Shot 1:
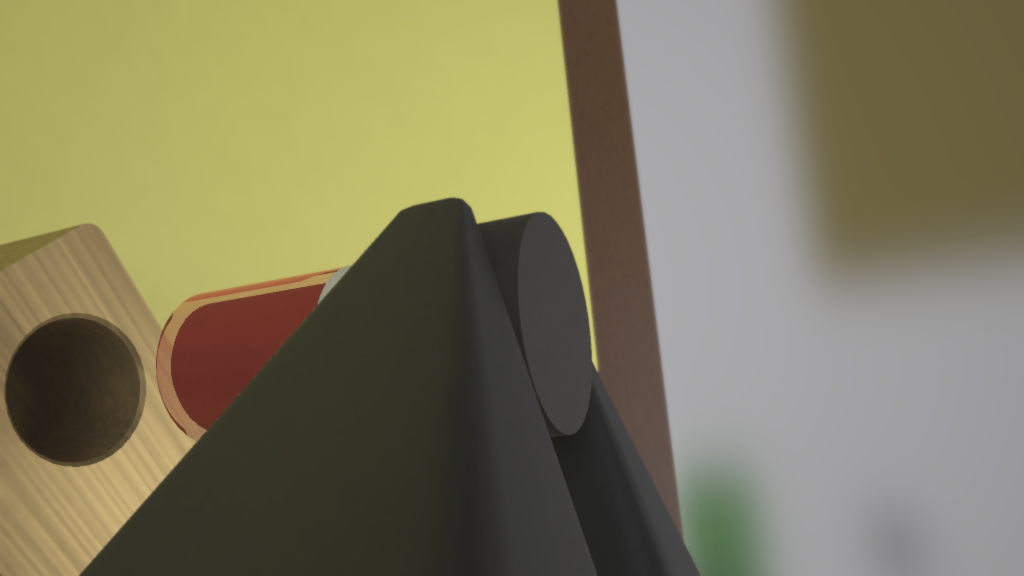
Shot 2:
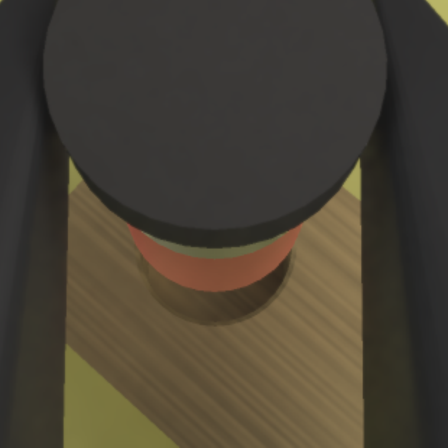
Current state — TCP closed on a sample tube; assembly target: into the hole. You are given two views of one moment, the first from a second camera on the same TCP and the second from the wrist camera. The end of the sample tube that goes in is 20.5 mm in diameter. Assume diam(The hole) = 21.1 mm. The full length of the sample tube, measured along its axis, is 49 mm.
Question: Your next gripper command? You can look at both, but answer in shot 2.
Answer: It's lined up and straight, so push it straight in.
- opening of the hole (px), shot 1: (82, 388)
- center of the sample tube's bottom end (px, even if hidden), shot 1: (213, 368)
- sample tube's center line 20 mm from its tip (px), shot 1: (338, 351)
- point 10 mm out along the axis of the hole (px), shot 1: (132, 381)
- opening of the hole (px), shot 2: (215, 242)
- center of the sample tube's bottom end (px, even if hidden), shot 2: (215, 202)
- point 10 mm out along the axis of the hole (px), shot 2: (215, 228)
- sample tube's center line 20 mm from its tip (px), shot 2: (215, 159)
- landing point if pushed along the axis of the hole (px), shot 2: (215, 240)
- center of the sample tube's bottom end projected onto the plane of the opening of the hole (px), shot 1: (82, 386)
